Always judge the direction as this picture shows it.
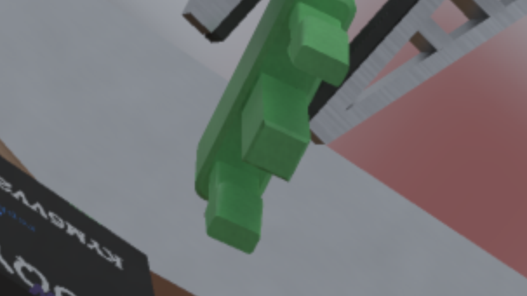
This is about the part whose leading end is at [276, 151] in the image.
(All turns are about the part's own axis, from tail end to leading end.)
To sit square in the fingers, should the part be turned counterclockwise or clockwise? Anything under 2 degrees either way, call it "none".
Clockwise
